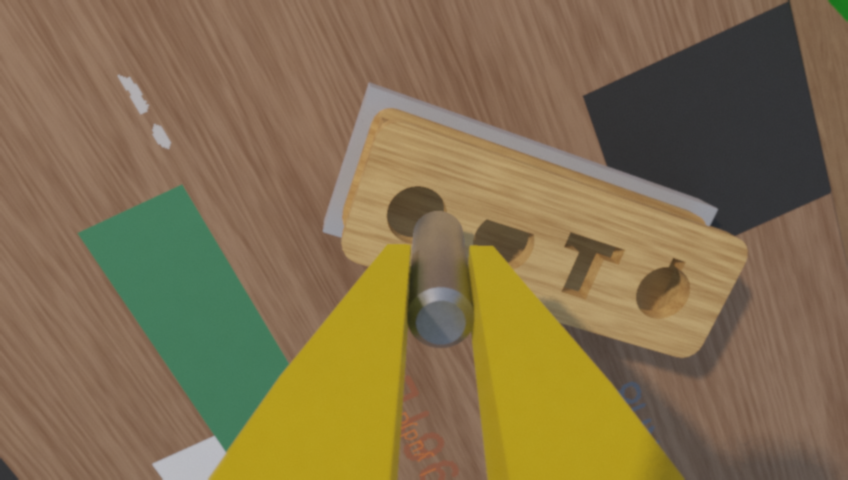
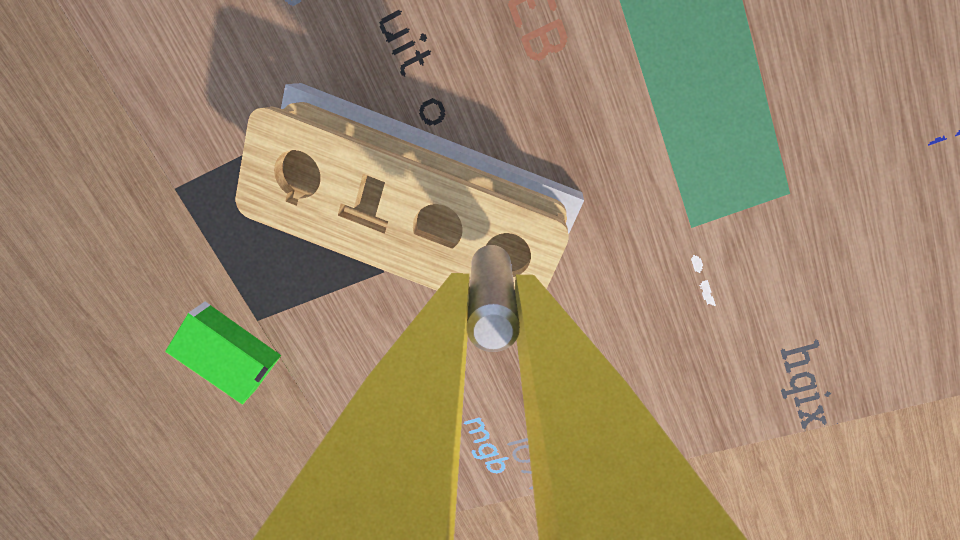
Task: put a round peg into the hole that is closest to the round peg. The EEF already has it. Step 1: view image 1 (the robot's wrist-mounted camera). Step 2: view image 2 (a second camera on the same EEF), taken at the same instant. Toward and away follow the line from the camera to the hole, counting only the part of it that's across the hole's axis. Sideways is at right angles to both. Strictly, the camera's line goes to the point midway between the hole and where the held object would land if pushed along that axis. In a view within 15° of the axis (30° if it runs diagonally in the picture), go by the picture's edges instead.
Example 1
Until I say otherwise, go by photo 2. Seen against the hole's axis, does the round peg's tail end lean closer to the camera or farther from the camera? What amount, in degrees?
3.1° closer
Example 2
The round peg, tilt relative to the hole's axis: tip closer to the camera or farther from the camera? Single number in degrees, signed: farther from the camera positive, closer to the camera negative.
3.1
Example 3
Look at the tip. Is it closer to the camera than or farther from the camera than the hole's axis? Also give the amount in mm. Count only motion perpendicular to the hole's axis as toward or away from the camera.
0.5 mm closer
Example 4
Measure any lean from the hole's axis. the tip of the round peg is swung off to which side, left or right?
left
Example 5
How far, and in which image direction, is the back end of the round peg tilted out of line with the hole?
6.4° to the right
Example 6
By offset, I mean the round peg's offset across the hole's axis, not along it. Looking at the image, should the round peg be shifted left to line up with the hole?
No
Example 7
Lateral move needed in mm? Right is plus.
5.2 mm
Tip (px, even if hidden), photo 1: (438, 232)
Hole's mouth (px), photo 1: (416, 215)
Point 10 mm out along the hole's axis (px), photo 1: (420, 225)
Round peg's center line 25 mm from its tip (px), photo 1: (439, 266)
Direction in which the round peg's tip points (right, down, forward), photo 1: [0.01, -0.35, 0.94]
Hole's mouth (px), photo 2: (507, 255)
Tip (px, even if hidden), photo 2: (491, 261)
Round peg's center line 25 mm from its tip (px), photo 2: (491, 288)
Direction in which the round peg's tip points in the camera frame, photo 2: [0.01, -0.35, 0.94]
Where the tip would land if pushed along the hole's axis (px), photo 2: (494, 251)
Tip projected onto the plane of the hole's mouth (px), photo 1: (433, 220)
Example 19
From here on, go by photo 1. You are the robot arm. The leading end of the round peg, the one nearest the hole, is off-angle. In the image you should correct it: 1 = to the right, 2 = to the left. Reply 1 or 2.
2
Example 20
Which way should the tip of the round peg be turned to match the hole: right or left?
Left
